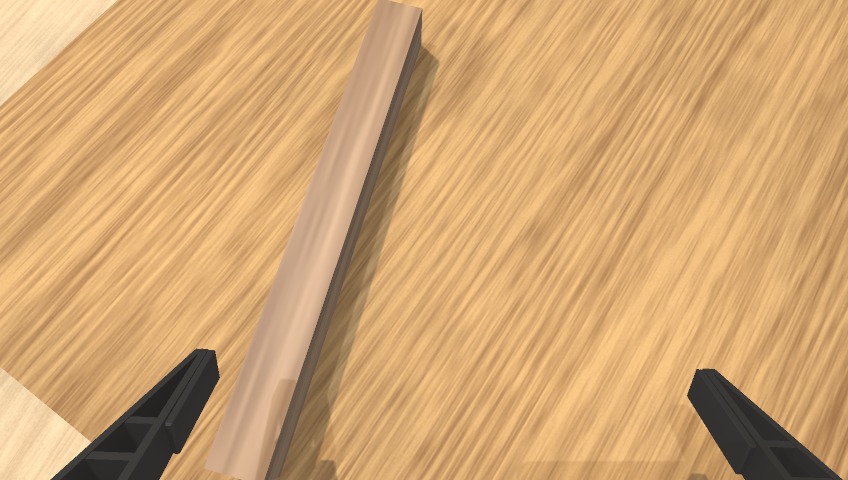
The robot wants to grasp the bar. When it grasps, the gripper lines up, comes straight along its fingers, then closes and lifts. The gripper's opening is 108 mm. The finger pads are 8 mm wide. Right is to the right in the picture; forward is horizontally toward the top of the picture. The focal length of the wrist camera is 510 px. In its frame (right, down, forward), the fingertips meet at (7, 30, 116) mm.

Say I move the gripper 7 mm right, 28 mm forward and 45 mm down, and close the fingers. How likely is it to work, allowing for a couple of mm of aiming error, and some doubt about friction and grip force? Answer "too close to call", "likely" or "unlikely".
unlikely

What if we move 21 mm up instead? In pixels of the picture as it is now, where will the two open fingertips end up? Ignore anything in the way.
(178, 354) and (747, 376)

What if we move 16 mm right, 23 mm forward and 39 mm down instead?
(324, 298) and (666, 312)

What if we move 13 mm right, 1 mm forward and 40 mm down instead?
(310, 369) and (664, 383)
